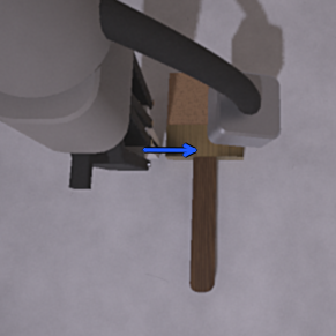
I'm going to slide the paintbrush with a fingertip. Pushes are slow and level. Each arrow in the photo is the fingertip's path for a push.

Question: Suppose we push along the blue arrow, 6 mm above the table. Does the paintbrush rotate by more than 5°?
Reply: No

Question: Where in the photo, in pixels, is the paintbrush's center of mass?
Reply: (205, 151)

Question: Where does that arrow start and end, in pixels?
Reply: From (144, 149) to (194, 150)
